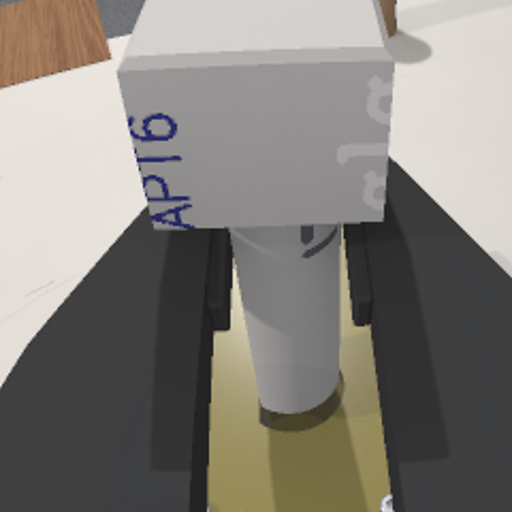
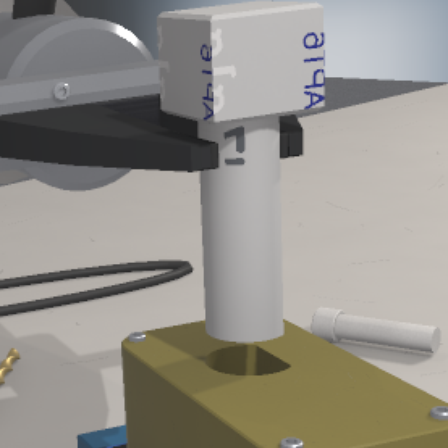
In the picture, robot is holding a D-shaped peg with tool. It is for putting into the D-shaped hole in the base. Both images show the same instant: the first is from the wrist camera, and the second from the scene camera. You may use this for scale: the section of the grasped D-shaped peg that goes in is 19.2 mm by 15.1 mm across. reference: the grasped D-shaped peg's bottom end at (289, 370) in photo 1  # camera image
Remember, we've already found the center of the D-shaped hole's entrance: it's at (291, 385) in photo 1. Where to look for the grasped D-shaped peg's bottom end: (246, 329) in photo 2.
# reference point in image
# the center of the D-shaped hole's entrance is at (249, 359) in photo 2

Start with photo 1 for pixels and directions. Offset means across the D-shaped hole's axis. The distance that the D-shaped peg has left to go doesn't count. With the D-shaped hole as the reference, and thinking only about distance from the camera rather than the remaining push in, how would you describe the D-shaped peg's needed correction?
Further from the camera
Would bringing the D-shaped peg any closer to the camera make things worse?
Yes
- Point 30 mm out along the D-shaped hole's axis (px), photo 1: (282, 296)
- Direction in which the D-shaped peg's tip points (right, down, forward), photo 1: [-0.03, 0.77, 0.64]
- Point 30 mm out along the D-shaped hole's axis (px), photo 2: (245, 241)
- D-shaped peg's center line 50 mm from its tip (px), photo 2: (240, 125)
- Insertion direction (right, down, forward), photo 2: [0.10, 0.96, 0.27]
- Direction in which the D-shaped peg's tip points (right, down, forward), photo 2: [0.10, 0.96, 0.27]
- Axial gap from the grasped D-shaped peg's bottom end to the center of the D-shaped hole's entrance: 0.77 cm
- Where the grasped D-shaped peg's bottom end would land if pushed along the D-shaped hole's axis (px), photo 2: (247, 358)
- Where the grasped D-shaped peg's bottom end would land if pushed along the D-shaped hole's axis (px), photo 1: (291, 389)
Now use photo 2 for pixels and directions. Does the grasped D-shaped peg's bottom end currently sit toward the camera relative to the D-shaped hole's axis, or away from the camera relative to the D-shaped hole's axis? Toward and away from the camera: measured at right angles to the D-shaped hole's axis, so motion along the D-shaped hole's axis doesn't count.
Away
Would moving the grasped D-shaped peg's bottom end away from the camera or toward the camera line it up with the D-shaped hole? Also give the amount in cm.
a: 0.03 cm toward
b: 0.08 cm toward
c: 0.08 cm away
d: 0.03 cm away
b
